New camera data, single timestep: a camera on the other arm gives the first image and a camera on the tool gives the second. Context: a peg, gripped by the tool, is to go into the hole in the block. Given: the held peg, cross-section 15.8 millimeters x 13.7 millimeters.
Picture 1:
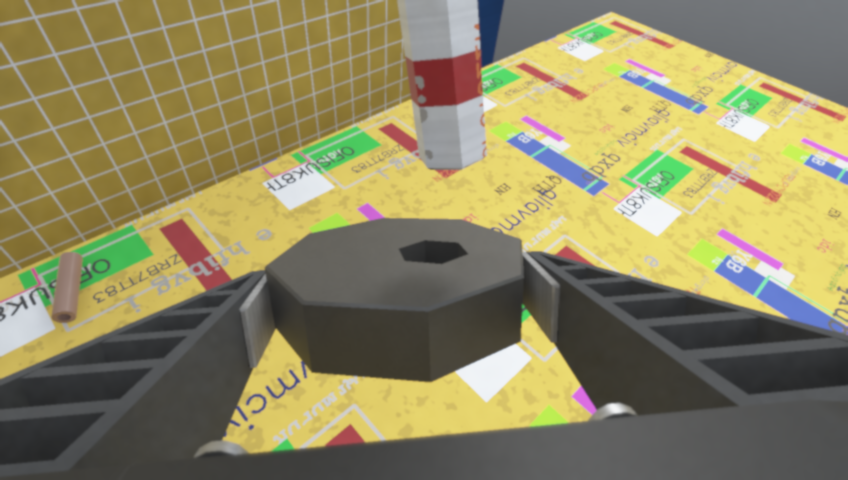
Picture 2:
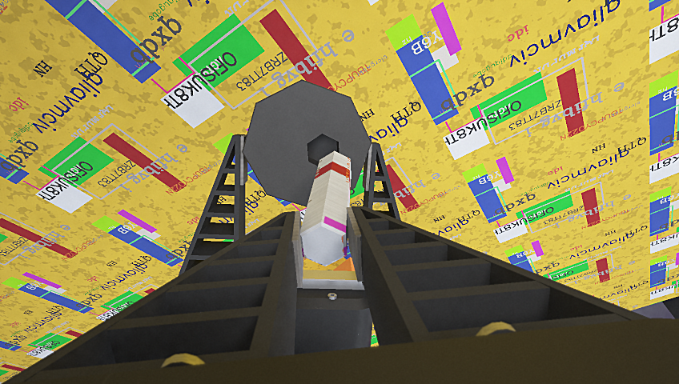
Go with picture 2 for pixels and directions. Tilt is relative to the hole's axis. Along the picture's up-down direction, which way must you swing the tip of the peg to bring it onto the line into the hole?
Downward
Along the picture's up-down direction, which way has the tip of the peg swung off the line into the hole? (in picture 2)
Upward
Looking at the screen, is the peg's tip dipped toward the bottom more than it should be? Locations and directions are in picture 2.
No
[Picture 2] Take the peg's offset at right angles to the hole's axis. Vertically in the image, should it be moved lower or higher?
Higher
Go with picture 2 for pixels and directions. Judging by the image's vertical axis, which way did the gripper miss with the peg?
Down
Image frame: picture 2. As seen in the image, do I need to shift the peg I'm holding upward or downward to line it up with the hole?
upward
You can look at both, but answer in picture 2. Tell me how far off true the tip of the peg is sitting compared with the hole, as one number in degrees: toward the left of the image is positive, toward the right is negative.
-7.1°
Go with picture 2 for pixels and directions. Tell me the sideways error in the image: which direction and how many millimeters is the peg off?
Right, 4.7 mm
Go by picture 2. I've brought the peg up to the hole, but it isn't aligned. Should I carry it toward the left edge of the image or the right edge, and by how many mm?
The left edge, 4.7 mm
